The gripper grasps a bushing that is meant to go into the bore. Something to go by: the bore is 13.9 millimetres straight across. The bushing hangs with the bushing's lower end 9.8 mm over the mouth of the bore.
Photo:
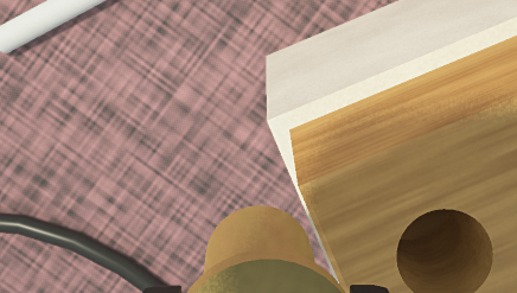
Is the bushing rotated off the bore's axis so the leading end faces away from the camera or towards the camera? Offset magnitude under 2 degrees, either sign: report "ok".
ok
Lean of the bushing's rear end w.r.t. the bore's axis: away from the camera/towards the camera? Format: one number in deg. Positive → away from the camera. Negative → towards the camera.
-0.6
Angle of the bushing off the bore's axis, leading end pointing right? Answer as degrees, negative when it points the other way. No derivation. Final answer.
-2.9
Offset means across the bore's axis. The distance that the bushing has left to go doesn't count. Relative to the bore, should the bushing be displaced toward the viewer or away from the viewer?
Away from the viewer
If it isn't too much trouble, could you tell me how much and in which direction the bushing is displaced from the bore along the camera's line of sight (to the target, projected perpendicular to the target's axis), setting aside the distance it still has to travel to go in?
12.6 mm toward the camera
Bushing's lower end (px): (258, 257)
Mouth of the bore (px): (444, 256)
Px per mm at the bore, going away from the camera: 6.7
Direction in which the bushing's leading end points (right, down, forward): [-0.04, -0.04, 1.00]
